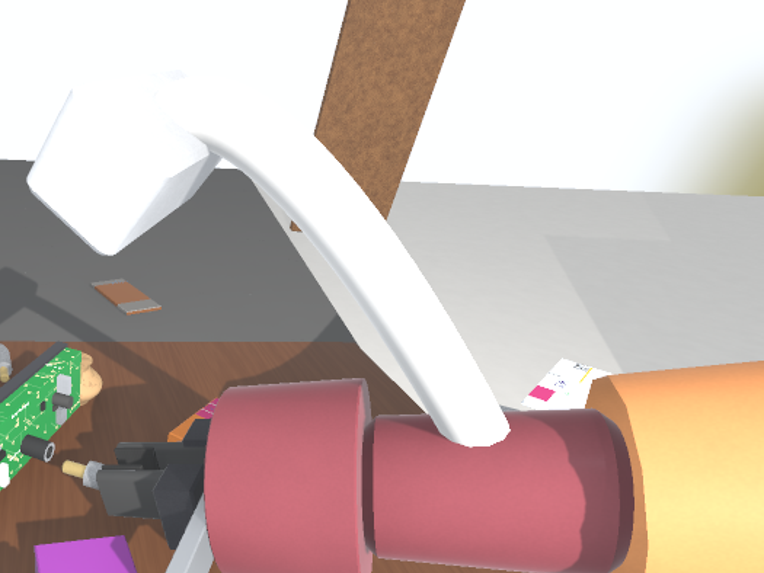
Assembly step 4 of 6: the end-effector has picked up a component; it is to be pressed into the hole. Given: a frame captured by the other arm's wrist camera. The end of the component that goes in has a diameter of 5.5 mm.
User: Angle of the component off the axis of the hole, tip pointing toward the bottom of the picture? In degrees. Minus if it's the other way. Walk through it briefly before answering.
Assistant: Tip at (63, 465)
10 mm back along its center line: (85, 472)
If it were straight, that would be at (85, 473)
The difference has a component of 1.0 px toward the top of the picture
At about 2.42 px/mm, that's 1.0 / 2.42 = 0.4 mm
Its tail end leans asin(0.4 / 10) = 2° that way, so its tip points toward the bottom of the picture
=> 2
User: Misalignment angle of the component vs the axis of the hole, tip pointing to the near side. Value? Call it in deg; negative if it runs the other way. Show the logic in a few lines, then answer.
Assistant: Tip at (63, 465)
10 mm back along its center line: (85, 472)
If it were straight, that would be at (85, 473)
The difference has a component of 0.3 px to the far side
At about 0.77 px/mm, that's 0.3 / 0.77 = 0.4 mm
Its tail end leans asin(0.4 / 10) = 2° that way, so its tip points to the near side
=> 2
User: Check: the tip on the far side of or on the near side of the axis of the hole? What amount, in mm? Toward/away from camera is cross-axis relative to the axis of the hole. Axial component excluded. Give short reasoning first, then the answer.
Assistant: Tip at (63, 465), hole at (49, 452)
Gap along the axis ≈ 9.6 mm
Pushed straight in, it lands at (43, 458)
Its miss has a component of 3.2 px to the near side
Scale that way ≈ 0.91 px/mm
Offset = 3.2 / 0.91 = 3.5 mm
=> 3.5 mm to the near side
